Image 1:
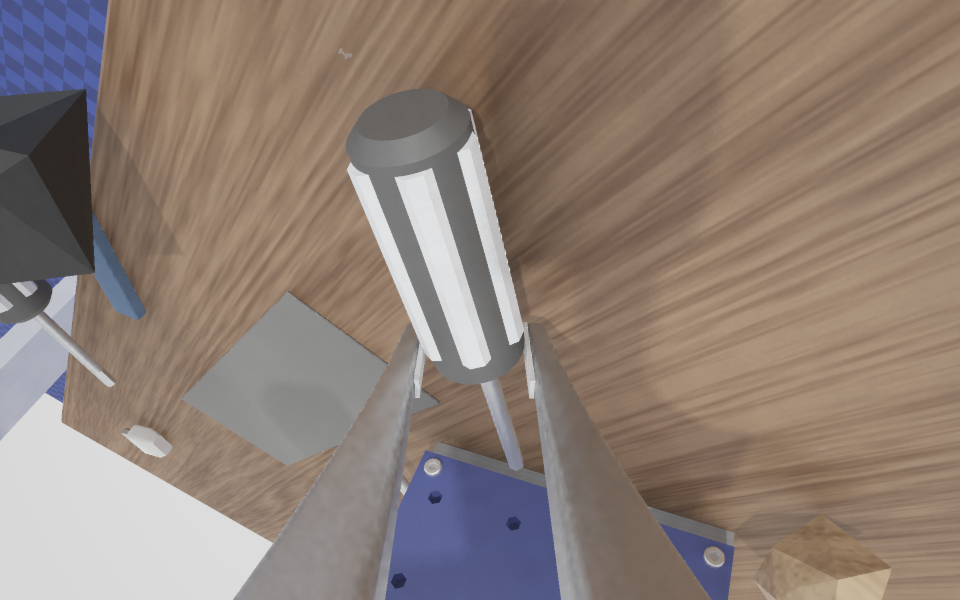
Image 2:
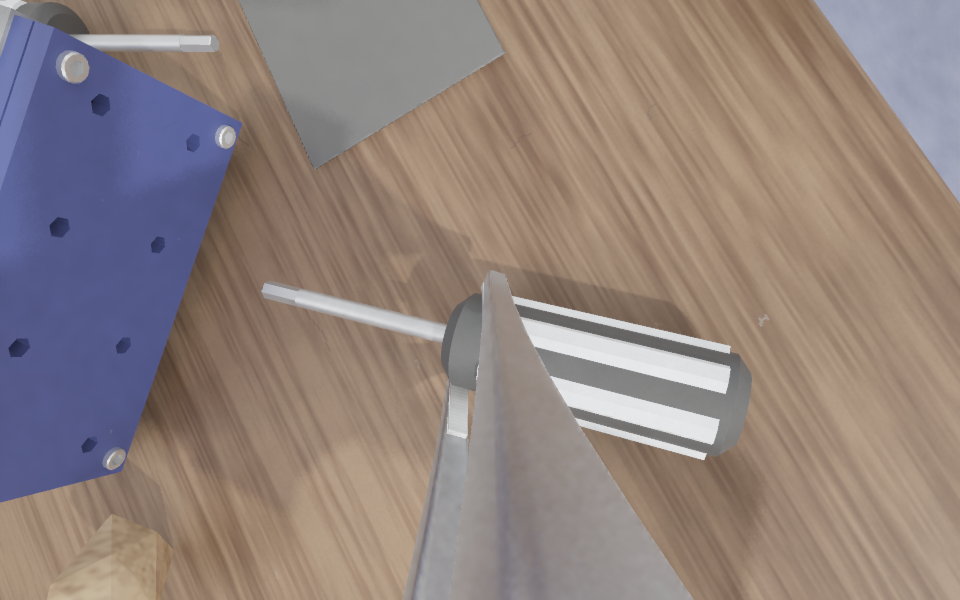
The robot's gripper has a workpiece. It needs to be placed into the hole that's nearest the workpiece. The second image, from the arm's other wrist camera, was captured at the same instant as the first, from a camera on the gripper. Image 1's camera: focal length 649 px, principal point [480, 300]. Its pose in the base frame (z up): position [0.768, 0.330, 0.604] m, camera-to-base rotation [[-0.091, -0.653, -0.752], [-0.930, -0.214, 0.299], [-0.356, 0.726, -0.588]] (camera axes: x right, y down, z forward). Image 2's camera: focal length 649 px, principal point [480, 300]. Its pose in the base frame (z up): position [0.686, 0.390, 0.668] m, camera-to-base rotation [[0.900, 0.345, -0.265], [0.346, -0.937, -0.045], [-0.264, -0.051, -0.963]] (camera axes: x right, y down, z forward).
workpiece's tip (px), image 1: [516, 464]
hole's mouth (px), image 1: [513, 523]
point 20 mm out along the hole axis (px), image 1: [509, 497]
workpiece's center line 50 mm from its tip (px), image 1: [481, 357]
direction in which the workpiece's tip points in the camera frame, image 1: [0.21, 0.69, 0.70]
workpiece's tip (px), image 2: [266, 289]
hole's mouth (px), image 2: [158, 245]
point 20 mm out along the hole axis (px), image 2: [219, 270]
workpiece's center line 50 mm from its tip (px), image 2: [448, 335]
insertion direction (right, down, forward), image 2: [-0.90, -0.35, 0.26]
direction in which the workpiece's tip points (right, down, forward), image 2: [-0.94, -0.22, 0.25]
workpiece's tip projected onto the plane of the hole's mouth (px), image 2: [174, 250]
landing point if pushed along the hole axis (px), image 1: [521, 507]
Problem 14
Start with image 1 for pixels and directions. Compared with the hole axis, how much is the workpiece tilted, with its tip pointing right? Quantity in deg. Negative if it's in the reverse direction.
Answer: 6.4
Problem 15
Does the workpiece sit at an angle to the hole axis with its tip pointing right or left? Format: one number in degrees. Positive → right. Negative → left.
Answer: 6.4
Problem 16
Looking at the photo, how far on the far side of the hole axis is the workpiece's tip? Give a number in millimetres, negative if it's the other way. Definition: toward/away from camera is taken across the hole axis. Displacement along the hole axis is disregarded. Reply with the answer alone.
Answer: 5.2
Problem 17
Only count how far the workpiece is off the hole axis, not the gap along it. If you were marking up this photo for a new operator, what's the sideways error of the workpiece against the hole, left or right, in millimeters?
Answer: Right, 3.2 mm
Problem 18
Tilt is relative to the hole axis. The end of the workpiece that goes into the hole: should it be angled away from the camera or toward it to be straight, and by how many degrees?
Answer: Away from the camera, 4.1°
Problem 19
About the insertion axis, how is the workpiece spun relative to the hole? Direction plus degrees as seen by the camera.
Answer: CCW 20.8°
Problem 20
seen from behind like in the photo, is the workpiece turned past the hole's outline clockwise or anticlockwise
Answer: anticlockwise
